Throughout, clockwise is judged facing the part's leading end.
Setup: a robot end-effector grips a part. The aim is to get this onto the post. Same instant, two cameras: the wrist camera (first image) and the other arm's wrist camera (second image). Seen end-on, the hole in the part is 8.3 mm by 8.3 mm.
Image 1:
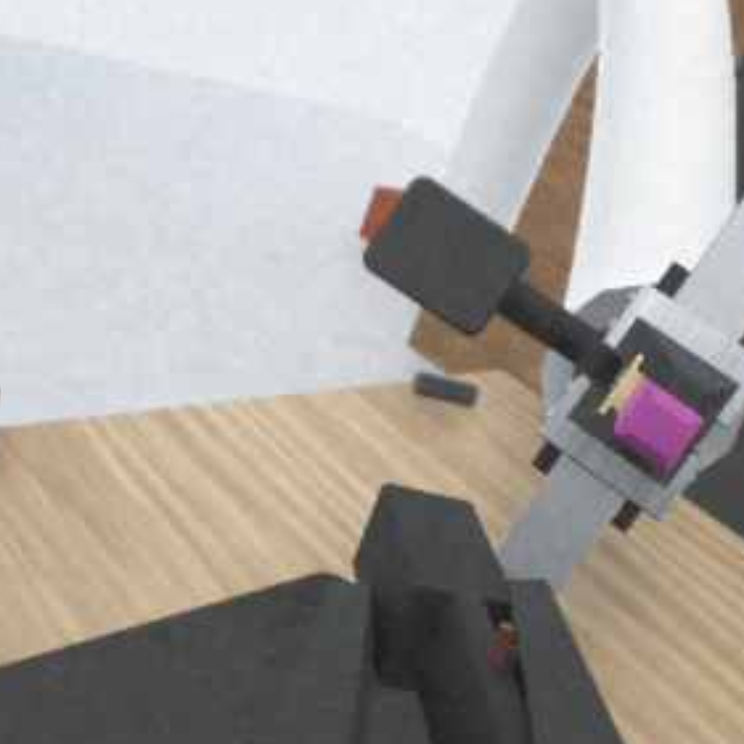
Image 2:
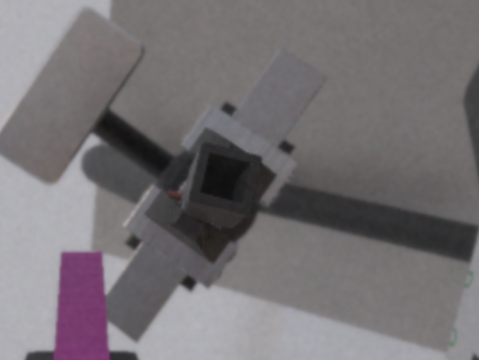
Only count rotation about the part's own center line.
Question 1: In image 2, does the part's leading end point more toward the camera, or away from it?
Toward
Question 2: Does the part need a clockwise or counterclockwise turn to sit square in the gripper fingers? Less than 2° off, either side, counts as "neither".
Clockwise
